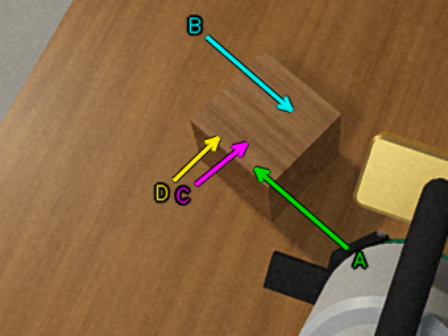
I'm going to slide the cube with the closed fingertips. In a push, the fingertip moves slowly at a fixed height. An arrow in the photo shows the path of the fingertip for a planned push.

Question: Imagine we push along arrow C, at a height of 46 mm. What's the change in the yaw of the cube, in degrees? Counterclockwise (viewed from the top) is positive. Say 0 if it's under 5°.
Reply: 0
